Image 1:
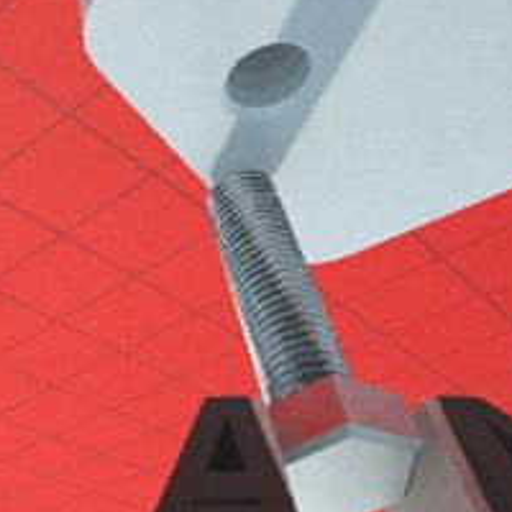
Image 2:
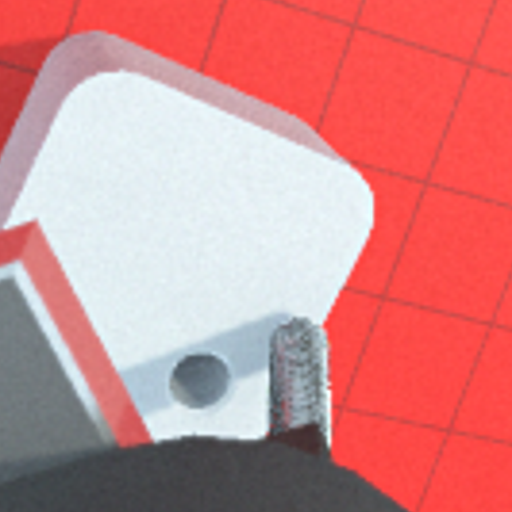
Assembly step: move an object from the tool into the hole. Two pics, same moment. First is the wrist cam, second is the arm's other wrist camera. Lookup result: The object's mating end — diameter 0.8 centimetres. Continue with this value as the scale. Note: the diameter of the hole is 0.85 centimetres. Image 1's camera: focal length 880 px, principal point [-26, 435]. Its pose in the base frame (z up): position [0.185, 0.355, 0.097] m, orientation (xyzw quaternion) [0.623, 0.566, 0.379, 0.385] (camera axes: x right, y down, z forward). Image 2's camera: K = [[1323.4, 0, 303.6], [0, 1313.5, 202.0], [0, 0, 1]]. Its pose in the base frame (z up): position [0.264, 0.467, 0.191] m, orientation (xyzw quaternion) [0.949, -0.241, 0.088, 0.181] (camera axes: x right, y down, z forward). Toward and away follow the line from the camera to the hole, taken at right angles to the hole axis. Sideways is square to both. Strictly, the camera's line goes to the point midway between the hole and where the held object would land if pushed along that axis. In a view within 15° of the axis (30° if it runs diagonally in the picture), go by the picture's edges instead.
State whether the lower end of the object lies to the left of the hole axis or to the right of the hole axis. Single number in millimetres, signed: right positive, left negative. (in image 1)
-5.4
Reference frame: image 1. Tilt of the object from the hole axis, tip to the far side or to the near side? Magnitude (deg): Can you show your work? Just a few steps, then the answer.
If it were straight, the object would be seen about 53° from end-on
It's seen about 37° from end-on
Its rear end leans 53 - 37 = 16° to the near side, so its tip points to the far side
=> Far side, 16 deg
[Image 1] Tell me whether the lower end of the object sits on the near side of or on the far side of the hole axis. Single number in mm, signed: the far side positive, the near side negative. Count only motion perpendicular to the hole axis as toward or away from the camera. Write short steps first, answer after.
Image 1: tip at [240, 196], hole at [269, 83]
Image 2: tip at [299, 340], hole at [201, 383]
Let g be the gap along the axis, d the offset away from image 1's camera, and s the offset to the right in image 1
s ≈ -5.4 mm
In image 1 it looks 10.9 mm out along the axis: 0.73 g + 0.68 d + 0.02 s = 10.9
In image 2 it looks 14.6 mm across the axis (right is positive): 0.89 d - 0.45 s = 14.6
Solving: g = 2.3 mm, d = 13.7 mm
=> 13.7
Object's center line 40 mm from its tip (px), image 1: [332, 462]
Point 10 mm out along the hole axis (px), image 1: [287, 159]
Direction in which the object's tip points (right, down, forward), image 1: [0.00, -0.75, 0.66]
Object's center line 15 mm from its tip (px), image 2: [299, 403]
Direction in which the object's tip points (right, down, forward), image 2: [0.00, -0.44, 0.90]
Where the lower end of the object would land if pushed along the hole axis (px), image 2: [295, 333]
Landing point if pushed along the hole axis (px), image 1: [237, 180]
